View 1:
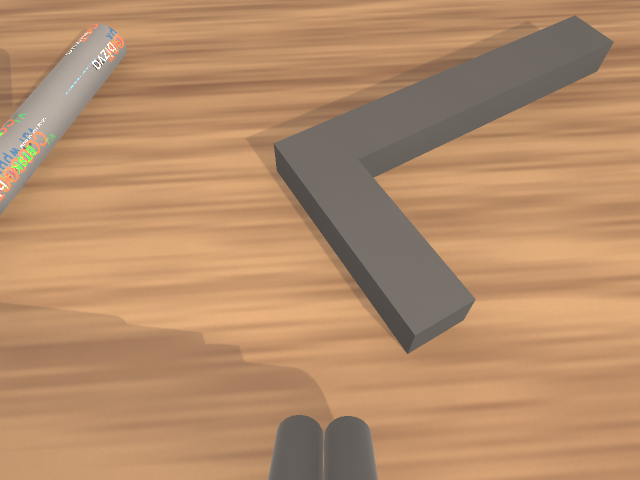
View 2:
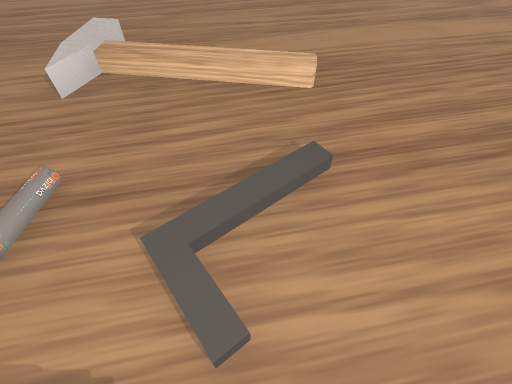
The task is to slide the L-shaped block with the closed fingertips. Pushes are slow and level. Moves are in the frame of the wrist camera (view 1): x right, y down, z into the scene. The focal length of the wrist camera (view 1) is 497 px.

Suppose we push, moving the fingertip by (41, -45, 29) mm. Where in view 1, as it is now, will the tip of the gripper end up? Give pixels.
(462, 262)

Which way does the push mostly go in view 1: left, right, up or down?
up

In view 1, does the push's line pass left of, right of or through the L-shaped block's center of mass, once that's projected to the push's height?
Right of it

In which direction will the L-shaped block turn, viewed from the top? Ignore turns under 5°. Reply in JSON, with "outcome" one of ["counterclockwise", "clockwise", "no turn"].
{"outcome": "counterclockwise"}
